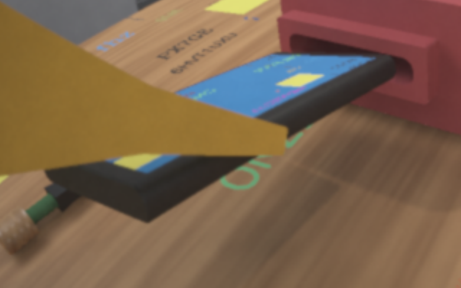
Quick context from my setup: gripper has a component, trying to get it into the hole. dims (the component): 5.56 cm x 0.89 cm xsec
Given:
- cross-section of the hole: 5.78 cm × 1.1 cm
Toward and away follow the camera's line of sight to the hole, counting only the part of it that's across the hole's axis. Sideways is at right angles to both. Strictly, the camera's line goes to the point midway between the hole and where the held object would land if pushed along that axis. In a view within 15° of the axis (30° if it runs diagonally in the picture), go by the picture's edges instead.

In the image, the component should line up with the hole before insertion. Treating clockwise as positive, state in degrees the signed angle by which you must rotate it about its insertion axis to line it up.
+9°

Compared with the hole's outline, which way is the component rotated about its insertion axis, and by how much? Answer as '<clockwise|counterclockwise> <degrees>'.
counterclockwise 9

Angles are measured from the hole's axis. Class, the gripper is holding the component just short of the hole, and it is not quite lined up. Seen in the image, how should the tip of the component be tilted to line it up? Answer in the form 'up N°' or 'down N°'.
up 6°

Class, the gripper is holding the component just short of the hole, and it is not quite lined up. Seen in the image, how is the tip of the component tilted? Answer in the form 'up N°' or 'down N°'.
down 6°

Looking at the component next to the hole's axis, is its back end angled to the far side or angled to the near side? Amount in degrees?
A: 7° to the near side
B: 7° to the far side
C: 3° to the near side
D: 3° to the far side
A

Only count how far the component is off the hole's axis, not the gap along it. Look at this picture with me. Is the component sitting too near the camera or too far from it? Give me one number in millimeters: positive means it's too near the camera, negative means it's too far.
+2.0 mm

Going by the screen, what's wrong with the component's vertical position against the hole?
It's high

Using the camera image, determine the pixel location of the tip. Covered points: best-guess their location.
(329, 64)

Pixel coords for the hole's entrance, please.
(346, 58)

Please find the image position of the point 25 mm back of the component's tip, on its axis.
(283, 85)

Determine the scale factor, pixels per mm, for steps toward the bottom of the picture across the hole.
2.7

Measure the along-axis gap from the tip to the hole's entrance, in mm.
11.1

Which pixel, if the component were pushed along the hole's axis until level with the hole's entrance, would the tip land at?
(347, 52)
